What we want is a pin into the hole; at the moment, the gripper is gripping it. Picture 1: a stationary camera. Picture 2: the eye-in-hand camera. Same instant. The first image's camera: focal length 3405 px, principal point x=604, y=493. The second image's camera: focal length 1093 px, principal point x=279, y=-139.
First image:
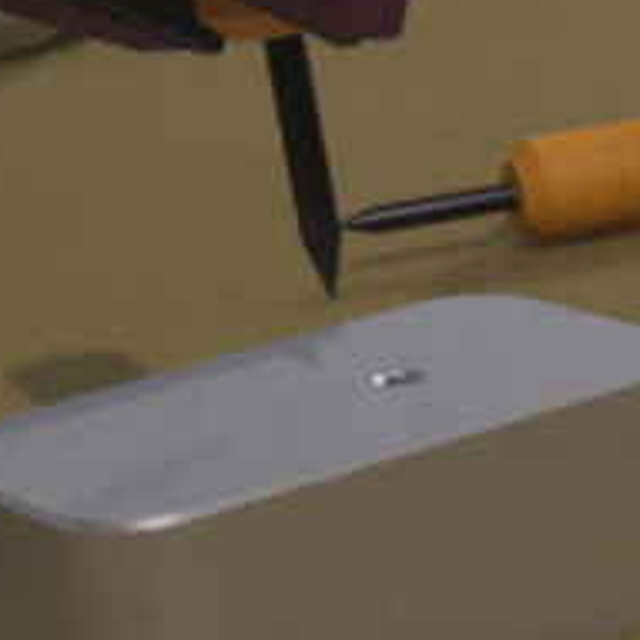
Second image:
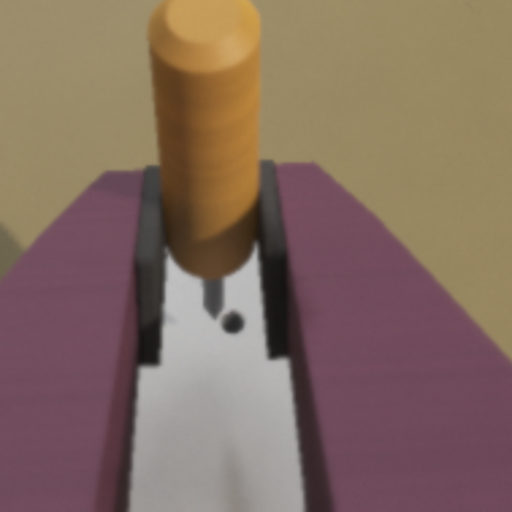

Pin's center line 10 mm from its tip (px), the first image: x=307, y=164
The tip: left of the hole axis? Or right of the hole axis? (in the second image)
Left
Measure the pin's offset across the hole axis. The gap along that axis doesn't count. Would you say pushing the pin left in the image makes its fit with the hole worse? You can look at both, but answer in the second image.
Yes
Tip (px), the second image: x=214, y=319
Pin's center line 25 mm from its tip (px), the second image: x=211, y=223
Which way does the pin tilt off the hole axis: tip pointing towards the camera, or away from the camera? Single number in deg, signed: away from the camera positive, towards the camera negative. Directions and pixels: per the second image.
1
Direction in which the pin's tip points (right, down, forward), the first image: [0.16, 0.95, 0.26]
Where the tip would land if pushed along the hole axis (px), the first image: x=343, y=383
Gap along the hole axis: 7 mm
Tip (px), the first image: x=332, y=297
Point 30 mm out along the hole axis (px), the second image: x=252, y=209
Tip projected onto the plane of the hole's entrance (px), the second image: x=211, y=341
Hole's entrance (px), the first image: x=401, y=378
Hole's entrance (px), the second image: x=232, y=321
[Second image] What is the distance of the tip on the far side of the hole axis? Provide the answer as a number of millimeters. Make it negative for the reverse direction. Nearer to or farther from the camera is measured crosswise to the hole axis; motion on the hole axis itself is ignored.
-3
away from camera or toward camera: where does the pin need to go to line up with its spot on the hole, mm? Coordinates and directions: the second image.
away from camera, 3 mm
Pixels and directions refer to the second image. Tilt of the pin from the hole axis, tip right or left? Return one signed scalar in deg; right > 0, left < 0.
5
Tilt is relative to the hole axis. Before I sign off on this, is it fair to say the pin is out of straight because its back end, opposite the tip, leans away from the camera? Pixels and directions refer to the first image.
Yes
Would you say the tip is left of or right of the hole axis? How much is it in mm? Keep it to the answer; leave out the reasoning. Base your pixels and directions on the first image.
4 mm left
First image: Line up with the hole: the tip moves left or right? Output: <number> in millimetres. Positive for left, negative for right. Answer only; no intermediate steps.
-4
